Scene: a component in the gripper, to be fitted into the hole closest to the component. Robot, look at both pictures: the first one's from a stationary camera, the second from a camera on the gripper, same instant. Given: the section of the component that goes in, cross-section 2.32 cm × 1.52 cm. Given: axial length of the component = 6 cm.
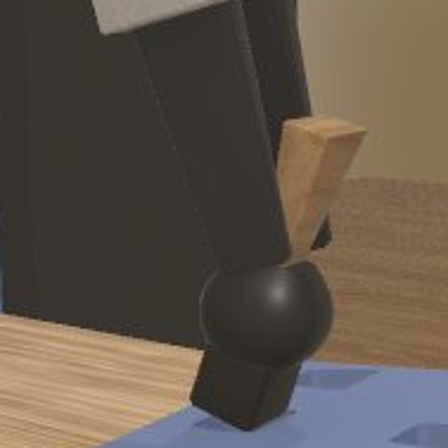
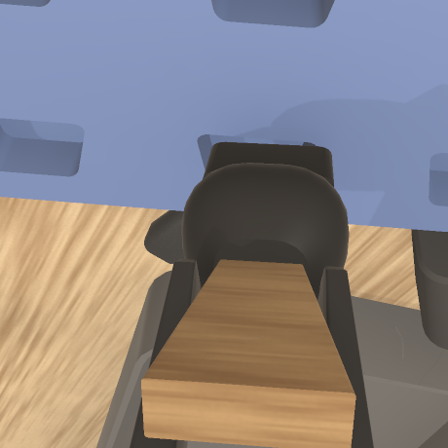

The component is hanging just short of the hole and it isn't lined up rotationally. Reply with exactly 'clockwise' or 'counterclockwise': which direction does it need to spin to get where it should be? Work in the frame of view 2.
clockwise

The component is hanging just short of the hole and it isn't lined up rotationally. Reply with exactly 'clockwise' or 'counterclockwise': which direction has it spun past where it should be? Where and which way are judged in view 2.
counterclockwise

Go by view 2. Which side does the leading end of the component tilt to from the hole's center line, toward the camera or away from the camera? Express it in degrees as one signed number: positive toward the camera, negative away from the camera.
-19

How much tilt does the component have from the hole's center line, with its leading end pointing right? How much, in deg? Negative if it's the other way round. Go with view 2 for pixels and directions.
+2

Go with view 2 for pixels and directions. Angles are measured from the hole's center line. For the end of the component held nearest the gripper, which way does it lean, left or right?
left

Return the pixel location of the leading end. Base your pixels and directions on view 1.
[235, 409]

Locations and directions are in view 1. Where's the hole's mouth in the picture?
[241, 419]

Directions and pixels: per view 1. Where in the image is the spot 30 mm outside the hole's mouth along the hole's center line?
[238, 271]

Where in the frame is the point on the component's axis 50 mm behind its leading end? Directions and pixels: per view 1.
[311, 173]

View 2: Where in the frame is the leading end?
[270, 177]

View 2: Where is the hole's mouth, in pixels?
[255, 165]

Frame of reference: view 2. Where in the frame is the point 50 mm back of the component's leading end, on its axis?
[252, 357]

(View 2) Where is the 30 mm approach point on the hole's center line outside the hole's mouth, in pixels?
[247, 295]

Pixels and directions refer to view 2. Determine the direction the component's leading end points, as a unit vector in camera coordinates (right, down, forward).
[0.08, -0.39, 0.92]

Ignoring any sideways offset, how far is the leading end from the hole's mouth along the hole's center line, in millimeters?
2.8 mm

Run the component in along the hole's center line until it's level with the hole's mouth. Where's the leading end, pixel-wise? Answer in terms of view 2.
[270, 166]

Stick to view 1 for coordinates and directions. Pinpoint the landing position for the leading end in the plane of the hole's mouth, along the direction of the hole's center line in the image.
[235, 422]

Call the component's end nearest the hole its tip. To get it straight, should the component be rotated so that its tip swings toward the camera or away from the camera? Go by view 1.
Toward the camera

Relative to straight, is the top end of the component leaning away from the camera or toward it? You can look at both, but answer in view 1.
It leans 6 degrees toward the camera.

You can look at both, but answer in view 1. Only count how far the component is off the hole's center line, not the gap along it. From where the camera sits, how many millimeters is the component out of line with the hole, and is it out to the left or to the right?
1.3 mm, to the left

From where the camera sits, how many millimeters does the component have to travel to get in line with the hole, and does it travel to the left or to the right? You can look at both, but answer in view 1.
1.3 mm, to the right
